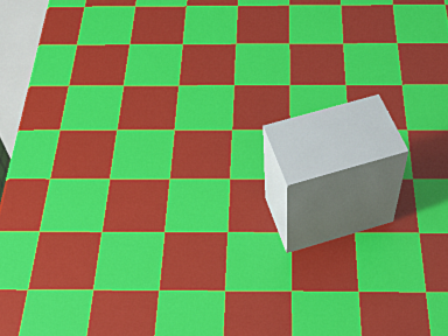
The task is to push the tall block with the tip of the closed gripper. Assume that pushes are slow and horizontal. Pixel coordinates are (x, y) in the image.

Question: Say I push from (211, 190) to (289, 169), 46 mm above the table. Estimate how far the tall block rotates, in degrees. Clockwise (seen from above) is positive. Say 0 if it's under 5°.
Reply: 0
